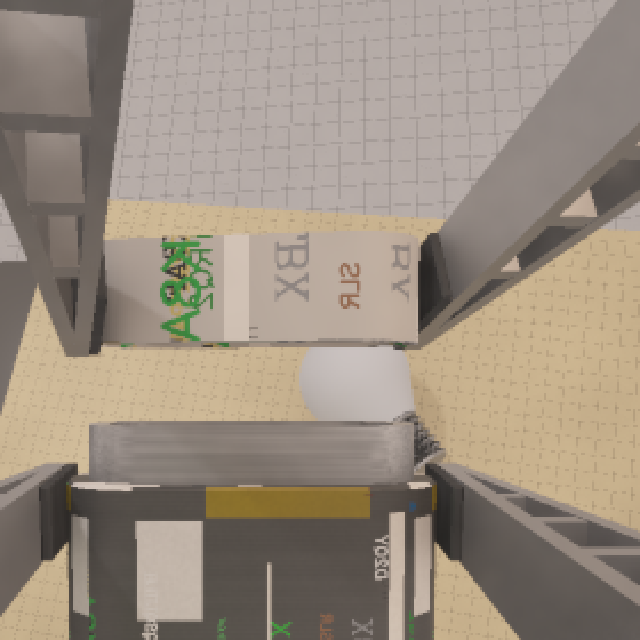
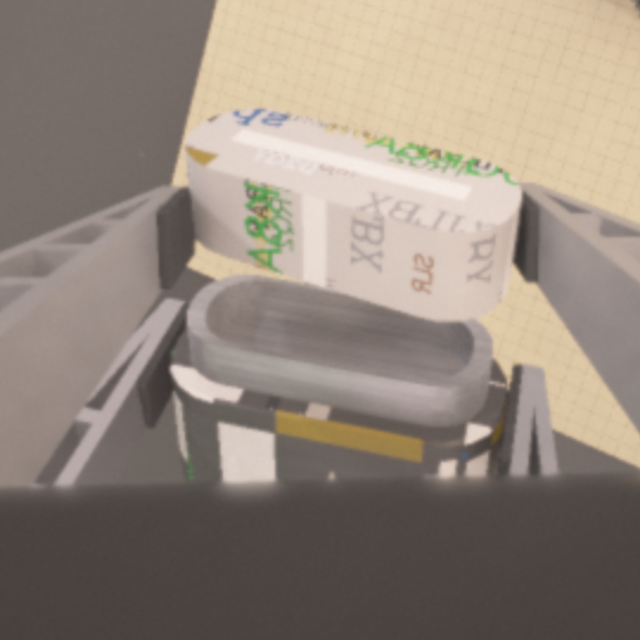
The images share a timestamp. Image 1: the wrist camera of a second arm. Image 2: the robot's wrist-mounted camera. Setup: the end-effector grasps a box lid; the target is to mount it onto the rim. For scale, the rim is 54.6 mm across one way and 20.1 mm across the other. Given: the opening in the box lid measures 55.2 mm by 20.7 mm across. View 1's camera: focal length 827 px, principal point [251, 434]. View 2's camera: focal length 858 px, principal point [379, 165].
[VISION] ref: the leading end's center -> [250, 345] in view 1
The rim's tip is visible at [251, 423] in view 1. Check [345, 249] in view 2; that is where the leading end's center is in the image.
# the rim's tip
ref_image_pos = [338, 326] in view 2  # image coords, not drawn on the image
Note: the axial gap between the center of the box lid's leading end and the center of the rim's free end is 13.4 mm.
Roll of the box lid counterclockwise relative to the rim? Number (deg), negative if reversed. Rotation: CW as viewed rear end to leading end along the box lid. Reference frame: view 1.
-11

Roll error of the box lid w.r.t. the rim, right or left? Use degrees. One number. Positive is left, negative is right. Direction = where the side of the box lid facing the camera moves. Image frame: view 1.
11

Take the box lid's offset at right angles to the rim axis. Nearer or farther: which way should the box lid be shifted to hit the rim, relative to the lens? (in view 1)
Nearer

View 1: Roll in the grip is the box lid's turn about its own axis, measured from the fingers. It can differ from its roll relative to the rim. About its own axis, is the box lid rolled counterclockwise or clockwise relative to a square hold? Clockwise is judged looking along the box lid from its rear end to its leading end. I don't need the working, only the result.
clockwise
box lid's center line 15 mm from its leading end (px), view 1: [250, 258]
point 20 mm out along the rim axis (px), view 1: [251, 304]
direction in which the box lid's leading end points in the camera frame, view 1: [0.00, 1.00, 0.07]
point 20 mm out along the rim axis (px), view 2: [339, 233]
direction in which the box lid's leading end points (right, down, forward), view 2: [-0.04, 0.86, 0.51]
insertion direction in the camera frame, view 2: [-0.04, 0.86, 0.51]
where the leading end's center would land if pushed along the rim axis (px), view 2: [344, 308]
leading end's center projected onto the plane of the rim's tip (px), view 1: [250, 421]

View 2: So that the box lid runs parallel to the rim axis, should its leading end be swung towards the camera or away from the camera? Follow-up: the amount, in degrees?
0°
